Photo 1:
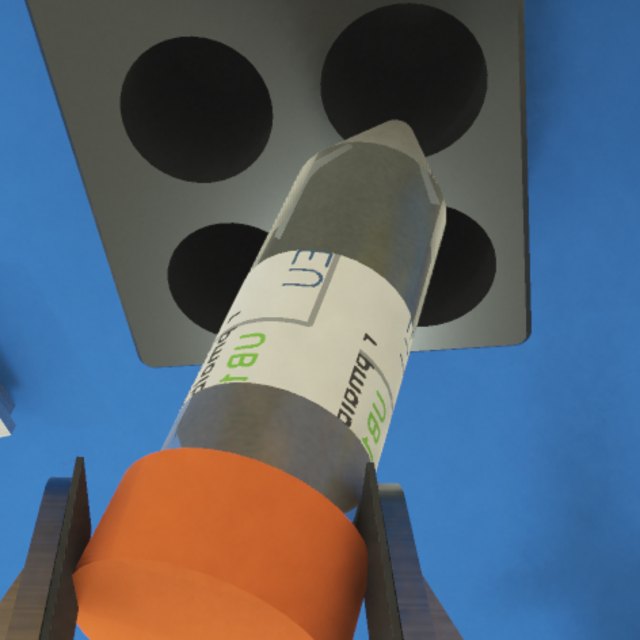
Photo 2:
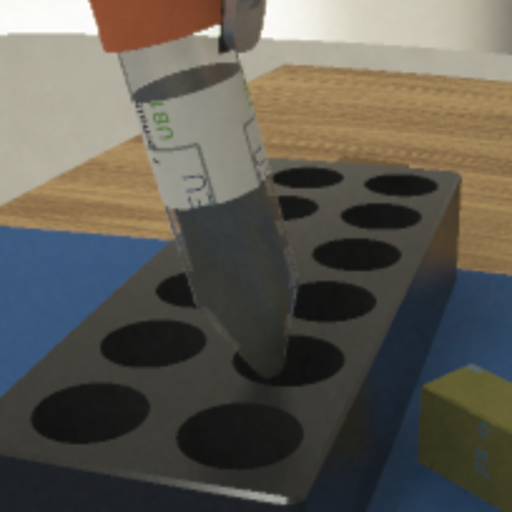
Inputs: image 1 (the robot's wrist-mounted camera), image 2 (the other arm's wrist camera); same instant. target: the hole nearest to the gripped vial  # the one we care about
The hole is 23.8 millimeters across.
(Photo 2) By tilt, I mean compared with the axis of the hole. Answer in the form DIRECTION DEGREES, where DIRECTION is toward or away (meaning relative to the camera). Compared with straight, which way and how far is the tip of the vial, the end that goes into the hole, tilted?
away 2
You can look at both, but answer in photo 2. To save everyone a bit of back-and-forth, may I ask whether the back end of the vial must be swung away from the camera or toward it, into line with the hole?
Away
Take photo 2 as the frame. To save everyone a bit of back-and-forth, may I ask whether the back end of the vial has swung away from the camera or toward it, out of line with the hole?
Toward
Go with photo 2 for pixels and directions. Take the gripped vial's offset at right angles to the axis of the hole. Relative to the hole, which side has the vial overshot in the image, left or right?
Left
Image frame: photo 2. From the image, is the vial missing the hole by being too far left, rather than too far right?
Yes
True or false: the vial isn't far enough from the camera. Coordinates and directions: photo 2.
True
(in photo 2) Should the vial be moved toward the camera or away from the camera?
away from the camera
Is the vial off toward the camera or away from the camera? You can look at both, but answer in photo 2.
toward the camera
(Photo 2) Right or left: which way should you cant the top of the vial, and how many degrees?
Right, 13 degrees
